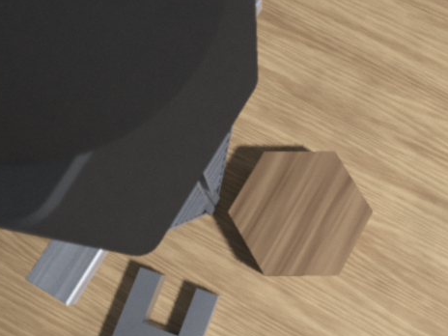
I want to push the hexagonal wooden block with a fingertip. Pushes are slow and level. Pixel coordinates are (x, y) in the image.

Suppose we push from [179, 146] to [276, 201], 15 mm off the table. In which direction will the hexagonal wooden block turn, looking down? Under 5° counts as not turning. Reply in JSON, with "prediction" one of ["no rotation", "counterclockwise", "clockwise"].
{"prediction": "no rotation"}
